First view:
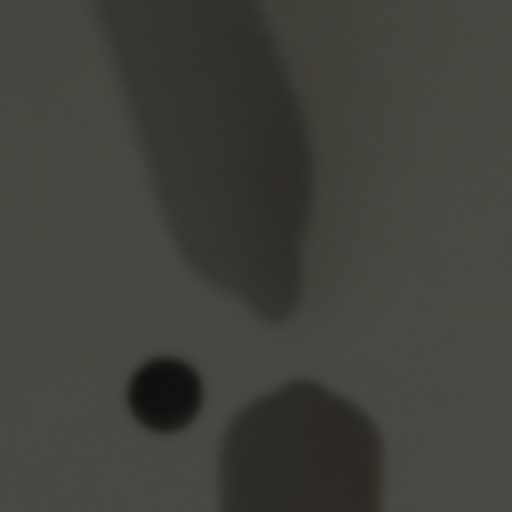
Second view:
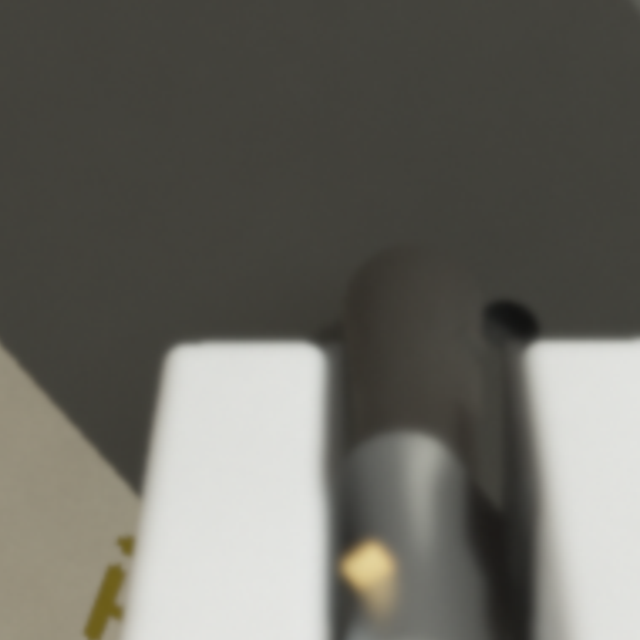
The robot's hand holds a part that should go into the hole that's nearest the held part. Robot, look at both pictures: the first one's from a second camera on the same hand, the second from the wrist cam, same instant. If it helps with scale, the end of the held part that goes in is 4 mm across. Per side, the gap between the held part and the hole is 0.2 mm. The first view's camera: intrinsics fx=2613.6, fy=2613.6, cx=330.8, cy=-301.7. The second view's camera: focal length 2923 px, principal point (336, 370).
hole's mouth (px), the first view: (165, 394)
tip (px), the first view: (302, 407)
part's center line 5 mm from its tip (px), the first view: (301, 462)
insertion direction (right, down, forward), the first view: [-0.06, 0.02, 1.00]
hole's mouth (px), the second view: (508, 326)
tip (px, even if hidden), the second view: (411, 285)
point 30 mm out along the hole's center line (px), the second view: (389, 594)
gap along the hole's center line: 3.9 mm
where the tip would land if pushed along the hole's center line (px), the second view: (426, 254)
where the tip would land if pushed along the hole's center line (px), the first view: (299, 390)
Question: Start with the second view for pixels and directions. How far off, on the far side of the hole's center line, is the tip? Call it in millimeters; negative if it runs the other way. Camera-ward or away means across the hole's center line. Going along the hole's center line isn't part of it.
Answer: -2.6
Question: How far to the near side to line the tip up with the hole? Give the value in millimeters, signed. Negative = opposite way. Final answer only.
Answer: -2.6
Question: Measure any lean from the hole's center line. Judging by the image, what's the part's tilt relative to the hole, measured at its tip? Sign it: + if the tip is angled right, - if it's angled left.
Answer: -10.3°
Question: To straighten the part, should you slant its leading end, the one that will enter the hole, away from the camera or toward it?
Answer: toward
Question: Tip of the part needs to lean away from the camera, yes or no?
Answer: No
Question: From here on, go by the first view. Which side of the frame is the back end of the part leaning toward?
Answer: Left
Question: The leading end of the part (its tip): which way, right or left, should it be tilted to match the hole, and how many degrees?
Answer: Left, 3.1°
